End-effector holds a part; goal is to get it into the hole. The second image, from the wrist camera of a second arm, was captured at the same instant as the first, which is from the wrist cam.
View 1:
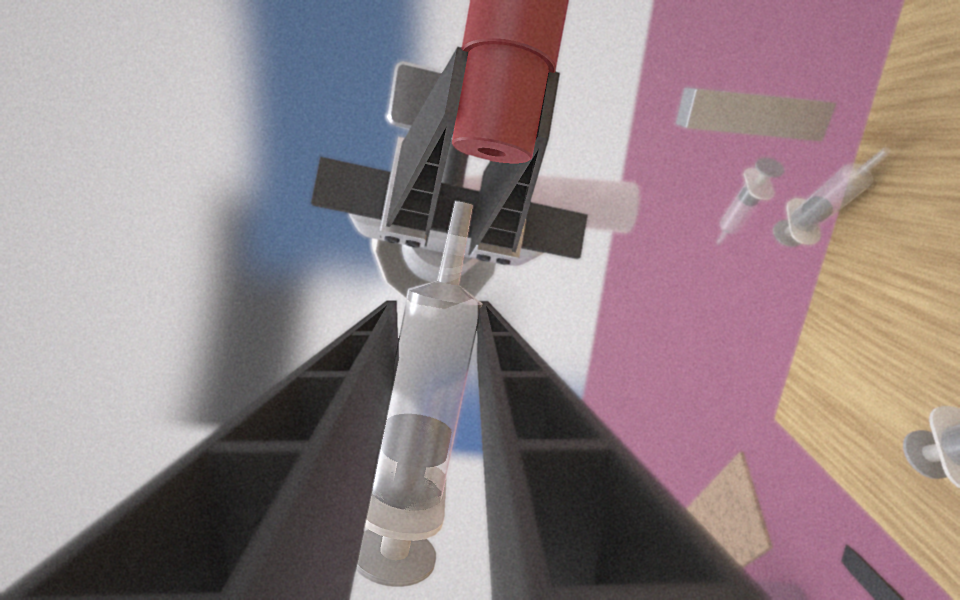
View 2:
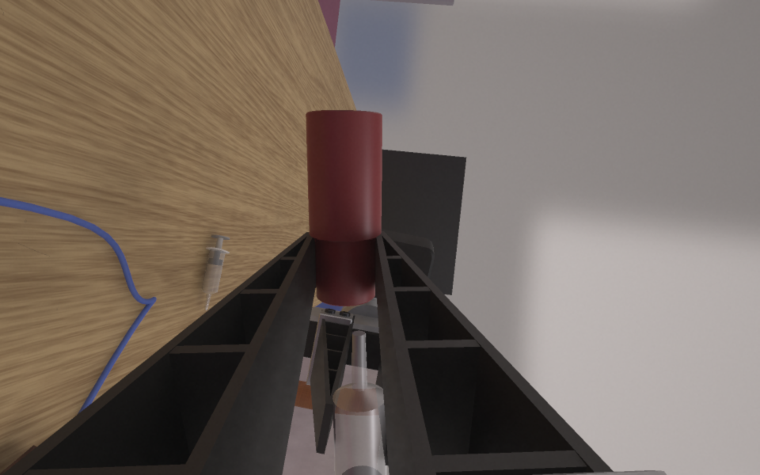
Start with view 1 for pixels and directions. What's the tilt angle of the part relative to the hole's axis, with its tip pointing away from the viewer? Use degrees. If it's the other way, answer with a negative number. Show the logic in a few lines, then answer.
Tip at (464, 203)
50 mm back along its center line: (419, 425)
If it were straight, that would be at (422, 430)
The difference has a component of 4.0 px away from the viewer
At about 1.49 px/mm, that's 4.0 / 1.49 = 2.7 mm
Its back end leans asin(2.7 / 50) = 3° that way, so its tip points toward the viewer
Answer: -3
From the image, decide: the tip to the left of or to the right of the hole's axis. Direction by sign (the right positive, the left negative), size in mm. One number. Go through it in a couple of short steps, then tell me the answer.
Tip at (464, 203), hole at (491, 152)
Gap along the axis ≈ 11.4 mm
Pushed straight in, it lands at (473, 149)
Its miss has a component of 18.1 px to the left
Scale that way ≈ 4.75 px/mm
Offset = 18.1 / 4.75 = 3.8 mm
Answer: -3.8
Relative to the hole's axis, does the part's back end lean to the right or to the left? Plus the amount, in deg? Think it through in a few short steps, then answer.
Tip at (464, 203)
50 mm back along its center line: (419, 425)
If it were straight, that would be at (422, 430)
The difference has a component of 4.2 px to the left
At about 4.54 px/mm, that's 4.2 / 4.54 = 0.9 mm
Its back end leans asin(0.9 / 50) = 1° that way, so its tip points to the right
Answer: left, 1°
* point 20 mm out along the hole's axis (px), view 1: (474, 246)
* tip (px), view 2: (358, 333)
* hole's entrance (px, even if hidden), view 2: (346, 295)
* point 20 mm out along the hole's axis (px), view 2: (346, 357)
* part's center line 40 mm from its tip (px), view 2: (360, 453)
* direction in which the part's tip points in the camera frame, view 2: [-0.01, -0.99, -0.16]
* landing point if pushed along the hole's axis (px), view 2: (358, 296)
